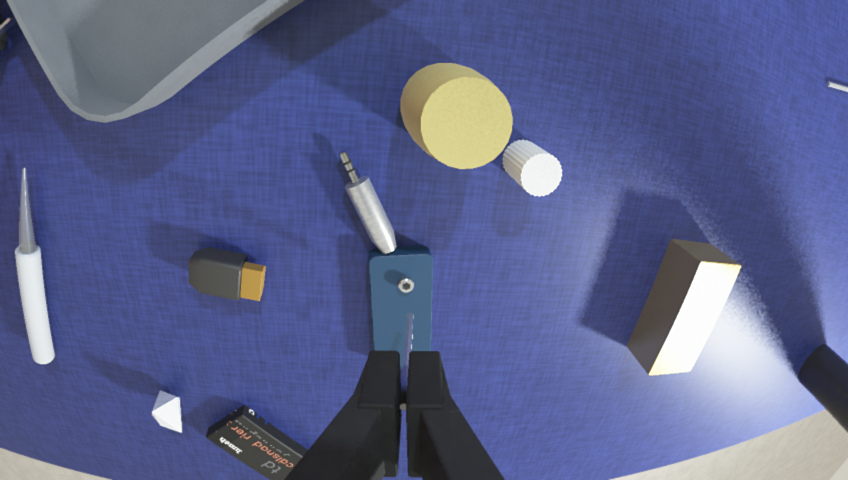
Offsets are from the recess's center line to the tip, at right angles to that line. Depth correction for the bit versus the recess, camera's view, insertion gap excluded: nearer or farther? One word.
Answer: nearer
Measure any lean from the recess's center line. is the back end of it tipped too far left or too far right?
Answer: left
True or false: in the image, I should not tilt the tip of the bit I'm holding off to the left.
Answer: False
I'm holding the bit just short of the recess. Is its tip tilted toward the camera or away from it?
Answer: Away from the camera.
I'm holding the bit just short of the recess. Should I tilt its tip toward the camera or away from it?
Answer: Toward the camera.
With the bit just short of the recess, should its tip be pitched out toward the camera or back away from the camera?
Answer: Out toward the camera
